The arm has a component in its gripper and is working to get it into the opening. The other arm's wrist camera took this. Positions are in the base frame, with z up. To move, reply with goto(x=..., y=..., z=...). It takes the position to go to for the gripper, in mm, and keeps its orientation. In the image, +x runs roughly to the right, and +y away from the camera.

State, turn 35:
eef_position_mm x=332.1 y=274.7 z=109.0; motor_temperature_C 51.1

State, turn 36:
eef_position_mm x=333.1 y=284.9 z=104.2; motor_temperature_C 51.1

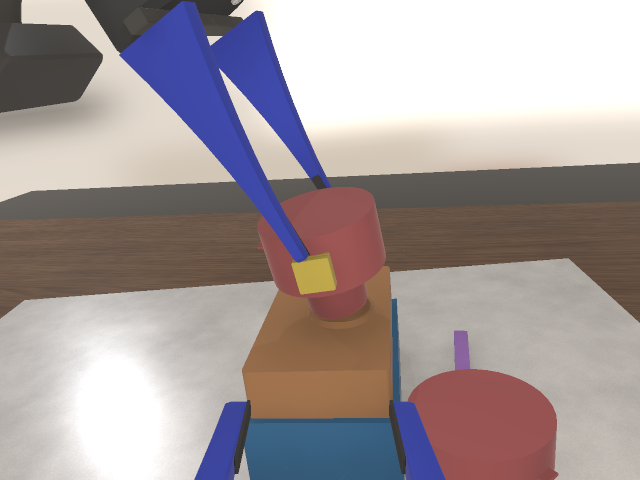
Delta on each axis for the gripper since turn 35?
x=1.0 y=10.2 z=-4.8
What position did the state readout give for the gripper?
x=333.1 y=284.9 z=104.2
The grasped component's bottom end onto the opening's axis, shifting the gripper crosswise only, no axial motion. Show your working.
Now at x=333.1 y=284.9 z=104.2
Move by x=1.3 y=4.2 z=0.0
x: 333.1 + 1.3 = 334.4
y: 284.9 + 4.2 = 289.1
z: 104.2 + 0.0 = 104.2
=> goto(x=334.4, y=289.1, z=104.2)
